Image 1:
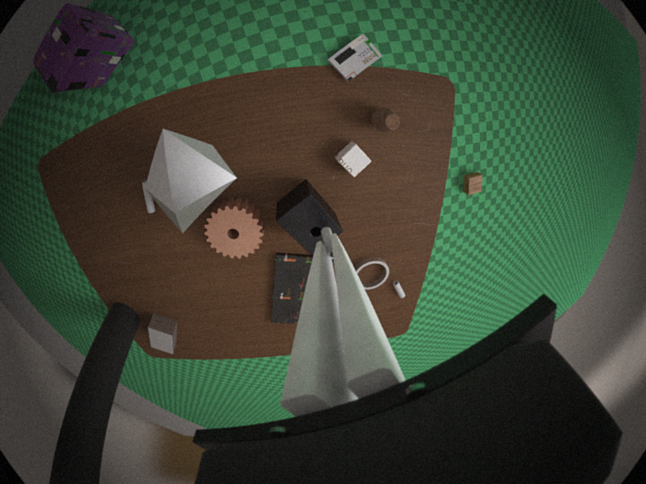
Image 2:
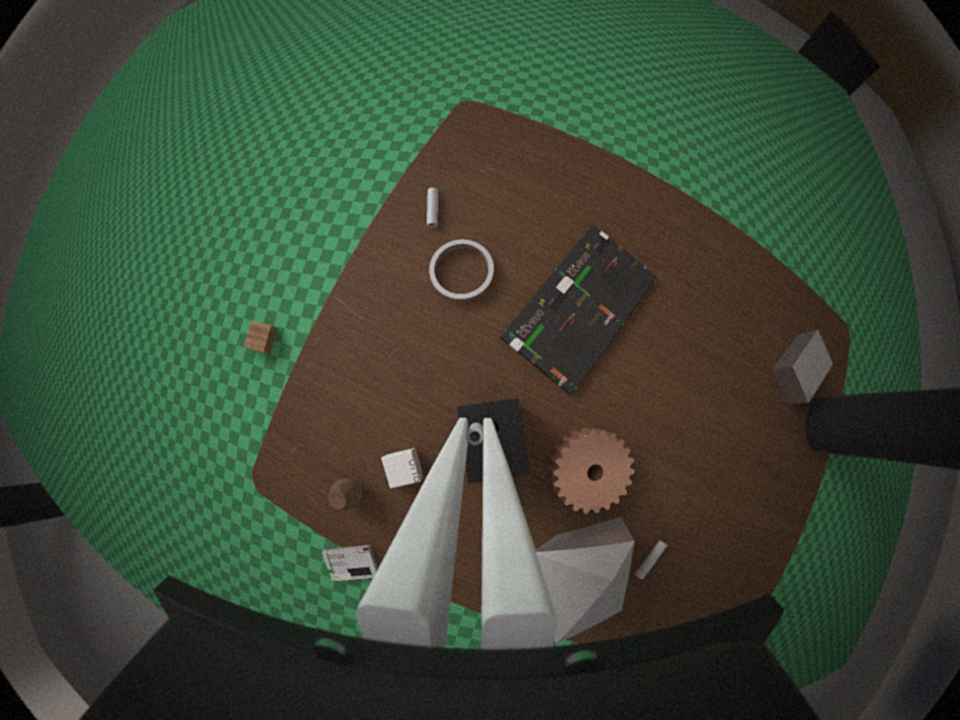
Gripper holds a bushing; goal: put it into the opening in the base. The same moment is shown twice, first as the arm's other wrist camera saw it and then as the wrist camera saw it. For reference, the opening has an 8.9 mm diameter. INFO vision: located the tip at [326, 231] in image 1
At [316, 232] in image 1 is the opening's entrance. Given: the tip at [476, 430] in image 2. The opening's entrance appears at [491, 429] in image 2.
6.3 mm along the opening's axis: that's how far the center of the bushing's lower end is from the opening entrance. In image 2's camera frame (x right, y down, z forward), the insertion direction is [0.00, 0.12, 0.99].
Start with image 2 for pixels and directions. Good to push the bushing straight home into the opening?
Not yet. Move the bushing 0.8 cm right. Then guide it straight in.
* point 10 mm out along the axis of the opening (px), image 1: [317, 239]
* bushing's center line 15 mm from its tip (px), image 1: [329, 242]
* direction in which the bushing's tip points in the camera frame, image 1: [-0.15, -0.53, 0.83]
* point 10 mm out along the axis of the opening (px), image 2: [491, 430]
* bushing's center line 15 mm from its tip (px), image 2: [475, 433]
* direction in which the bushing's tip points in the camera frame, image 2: [0.01, 0.11, 0.99]
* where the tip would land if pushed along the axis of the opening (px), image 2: [476, 429]
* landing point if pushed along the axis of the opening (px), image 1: [324, 227]
